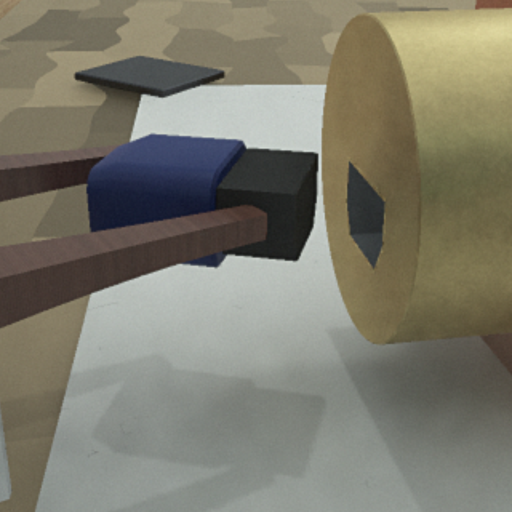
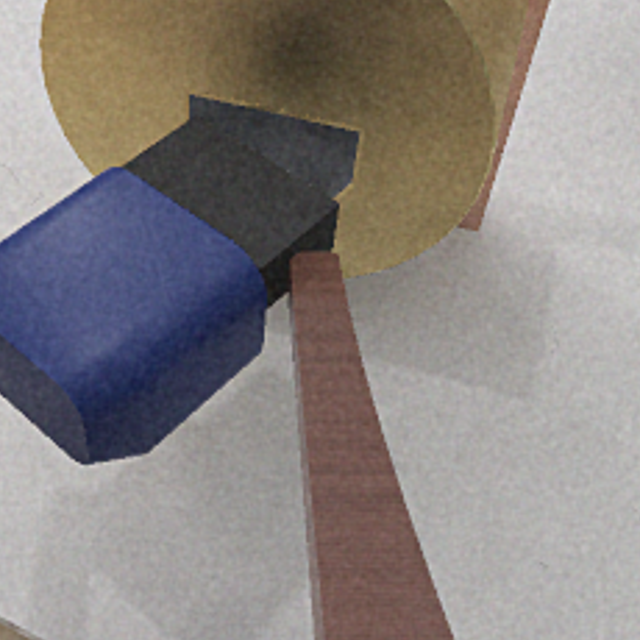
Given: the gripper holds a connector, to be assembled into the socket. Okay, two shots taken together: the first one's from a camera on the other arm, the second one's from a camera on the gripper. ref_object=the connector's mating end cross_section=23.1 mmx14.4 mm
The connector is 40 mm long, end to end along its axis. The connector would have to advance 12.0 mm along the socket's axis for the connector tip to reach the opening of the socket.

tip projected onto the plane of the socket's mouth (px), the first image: [368, 204]
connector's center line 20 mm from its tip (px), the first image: [204, 200]
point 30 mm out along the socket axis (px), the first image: [210, 227]
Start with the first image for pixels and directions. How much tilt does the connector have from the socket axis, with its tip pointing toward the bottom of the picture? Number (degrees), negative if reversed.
9
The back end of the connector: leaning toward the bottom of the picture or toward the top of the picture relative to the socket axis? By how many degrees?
9° up
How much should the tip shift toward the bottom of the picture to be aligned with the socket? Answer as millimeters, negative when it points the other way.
2
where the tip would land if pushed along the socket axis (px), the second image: [289, 139]
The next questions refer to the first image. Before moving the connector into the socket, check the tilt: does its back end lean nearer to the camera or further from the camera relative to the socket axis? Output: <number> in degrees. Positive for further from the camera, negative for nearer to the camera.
23
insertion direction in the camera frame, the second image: [0.33, -0.71, 0.62]
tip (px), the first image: [307, 208]
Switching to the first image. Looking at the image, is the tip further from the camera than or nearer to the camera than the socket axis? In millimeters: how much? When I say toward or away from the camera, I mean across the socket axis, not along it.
4 mm nearer
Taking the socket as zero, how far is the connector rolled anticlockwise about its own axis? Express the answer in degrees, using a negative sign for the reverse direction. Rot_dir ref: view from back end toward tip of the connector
0
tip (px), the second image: [263, 198]
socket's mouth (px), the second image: [269, 154]
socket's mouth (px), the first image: [363, 216]
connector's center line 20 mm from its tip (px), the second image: [151, 285]
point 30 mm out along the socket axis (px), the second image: [197, 314]
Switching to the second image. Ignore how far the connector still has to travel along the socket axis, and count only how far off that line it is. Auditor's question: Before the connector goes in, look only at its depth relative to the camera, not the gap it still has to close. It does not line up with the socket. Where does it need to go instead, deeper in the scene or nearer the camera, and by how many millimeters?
Deeper in the scene, 4 mm
